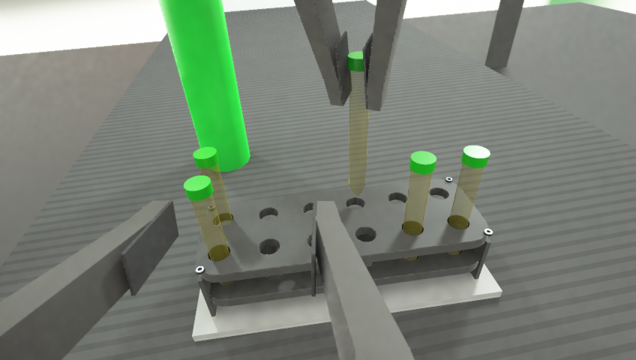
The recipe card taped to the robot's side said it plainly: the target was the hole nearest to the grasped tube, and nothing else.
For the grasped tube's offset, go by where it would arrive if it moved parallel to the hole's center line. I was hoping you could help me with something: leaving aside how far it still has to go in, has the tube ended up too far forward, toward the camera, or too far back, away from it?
back

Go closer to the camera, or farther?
Closer.

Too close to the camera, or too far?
Too far.
